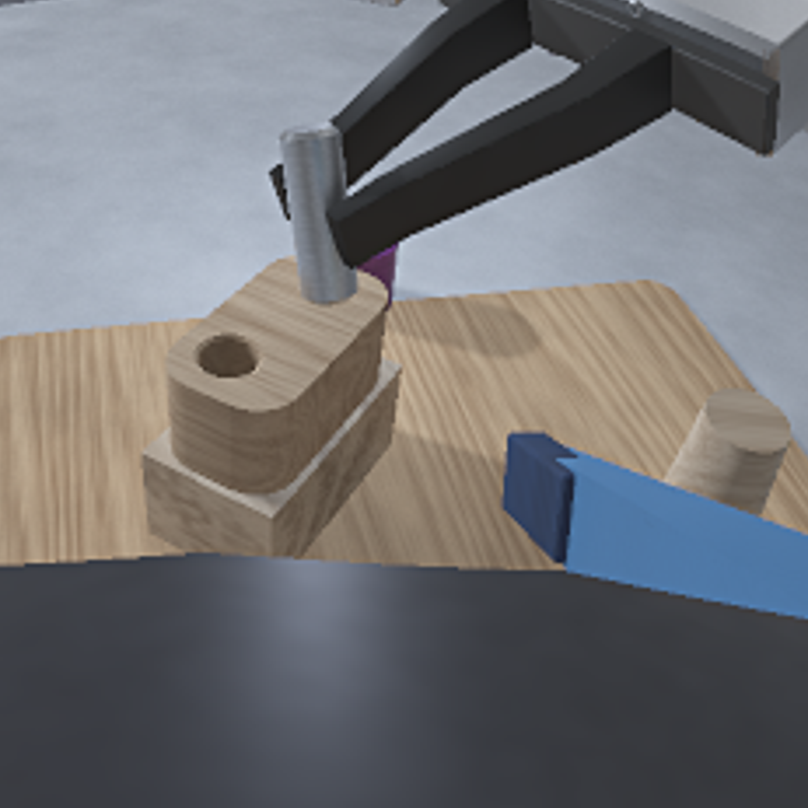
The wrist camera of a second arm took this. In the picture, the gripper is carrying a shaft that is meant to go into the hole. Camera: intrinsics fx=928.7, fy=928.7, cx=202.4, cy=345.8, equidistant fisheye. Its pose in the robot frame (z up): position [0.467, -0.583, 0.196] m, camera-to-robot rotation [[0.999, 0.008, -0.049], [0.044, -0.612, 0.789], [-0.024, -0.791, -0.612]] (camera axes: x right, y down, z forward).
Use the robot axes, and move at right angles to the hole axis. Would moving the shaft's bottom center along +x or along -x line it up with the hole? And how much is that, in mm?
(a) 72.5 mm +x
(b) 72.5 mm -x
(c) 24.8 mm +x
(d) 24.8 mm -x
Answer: d
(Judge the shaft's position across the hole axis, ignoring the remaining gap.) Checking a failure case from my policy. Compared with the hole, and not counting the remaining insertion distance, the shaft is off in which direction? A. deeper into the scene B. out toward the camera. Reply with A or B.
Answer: A
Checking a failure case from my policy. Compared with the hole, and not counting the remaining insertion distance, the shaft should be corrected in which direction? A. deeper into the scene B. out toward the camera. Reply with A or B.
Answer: B
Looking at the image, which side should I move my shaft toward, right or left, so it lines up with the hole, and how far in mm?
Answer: Left, 24.2 mm
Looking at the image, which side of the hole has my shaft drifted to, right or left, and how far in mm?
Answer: Right, 24.2 mm
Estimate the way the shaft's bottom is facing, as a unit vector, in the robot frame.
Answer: [0.15, -0.26, -0.95]
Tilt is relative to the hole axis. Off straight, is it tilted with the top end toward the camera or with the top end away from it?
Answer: Top away
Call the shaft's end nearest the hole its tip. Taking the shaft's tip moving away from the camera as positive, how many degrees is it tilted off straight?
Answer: -15°
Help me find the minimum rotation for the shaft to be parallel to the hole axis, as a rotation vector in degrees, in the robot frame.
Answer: [15, 9, 0]
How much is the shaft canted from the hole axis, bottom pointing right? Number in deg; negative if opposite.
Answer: 9
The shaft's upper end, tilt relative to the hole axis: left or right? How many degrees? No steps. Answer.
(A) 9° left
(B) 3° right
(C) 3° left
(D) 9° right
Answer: A
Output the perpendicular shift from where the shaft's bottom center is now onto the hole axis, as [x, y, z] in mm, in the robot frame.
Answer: [-24.8, -13.5, 0.0]
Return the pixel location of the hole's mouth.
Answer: [228, 355]
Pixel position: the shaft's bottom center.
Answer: [330, 297]
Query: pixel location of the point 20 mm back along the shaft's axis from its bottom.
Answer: [320, 219]
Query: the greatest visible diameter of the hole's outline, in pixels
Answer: 62
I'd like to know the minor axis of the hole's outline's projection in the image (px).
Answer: 39
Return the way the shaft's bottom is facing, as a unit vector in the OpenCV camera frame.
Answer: [0.16, 0.91, 0.37]
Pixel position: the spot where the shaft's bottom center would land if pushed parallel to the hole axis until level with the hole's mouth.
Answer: [328, 322]
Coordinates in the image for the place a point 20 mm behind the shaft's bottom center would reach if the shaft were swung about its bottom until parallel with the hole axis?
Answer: [335, 226]
